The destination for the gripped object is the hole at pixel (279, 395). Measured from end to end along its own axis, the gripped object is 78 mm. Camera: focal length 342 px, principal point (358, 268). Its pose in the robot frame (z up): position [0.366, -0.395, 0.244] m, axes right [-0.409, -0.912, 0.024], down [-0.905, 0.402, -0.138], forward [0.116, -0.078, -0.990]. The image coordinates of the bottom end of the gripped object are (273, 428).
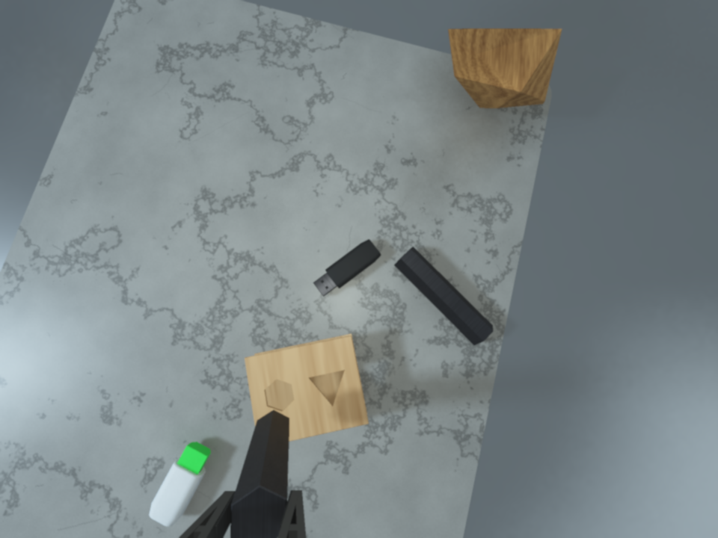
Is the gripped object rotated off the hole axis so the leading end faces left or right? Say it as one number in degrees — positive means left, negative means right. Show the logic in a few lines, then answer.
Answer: Leading end at (273, 428)
50 mm back along its center line: (265, 474)
If it were straight, that would be at (244, 470)
The difference has a component of 21.4 px right
At about 2.6 px/mm, that's 21.4 / 2.6 = 8.2 mm
Its rear end leans asin(8.2 / 50) = 9° that way, so its leading end points left
So: 9
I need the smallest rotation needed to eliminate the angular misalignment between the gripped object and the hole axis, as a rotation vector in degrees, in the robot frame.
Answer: [-8, 6, 0]
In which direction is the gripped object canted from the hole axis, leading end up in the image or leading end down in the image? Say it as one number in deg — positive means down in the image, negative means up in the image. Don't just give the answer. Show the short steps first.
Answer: Leading end at (273, 428)
50 mm back along its center line: (265, 474)
If it were straight, that would be at (244, 470)
The difference has a component of 5.4 px down in the image
At about 2.77 px/mm, that's 5.4 / 2.77 = 1.9 mm
Its rear end leans asin(1.9 / 50) = 2° that way, so its leading end points up in the image
So: -2
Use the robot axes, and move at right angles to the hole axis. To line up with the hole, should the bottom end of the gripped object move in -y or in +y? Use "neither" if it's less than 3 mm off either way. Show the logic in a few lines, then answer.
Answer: Move right ≈ -2.7 mm, along [-0.41, -0.91, 0.00]
Move down in the image ≈ -11.0 mm, along [-0.91, 0.41, 0.00]
y: -2.7 × -0.91 + -11.0 × 0.41 = -2.1 mm
So: neither
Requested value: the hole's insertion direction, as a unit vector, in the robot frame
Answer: [0.00, 0.00, -1.00]
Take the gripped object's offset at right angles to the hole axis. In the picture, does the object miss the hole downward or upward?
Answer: It misses downward in the picture.
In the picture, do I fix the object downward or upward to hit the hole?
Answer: Fix it upward in the picture.
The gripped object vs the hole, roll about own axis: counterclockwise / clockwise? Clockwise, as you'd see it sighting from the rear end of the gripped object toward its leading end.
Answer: Clockwise
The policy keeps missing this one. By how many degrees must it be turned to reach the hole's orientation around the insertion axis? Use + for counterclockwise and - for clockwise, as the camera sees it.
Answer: 11°
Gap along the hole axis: 26.8 mm
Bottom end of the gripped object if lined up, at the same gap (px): (268, 406)
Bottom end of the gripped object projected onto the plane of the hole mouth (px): (283, 414)
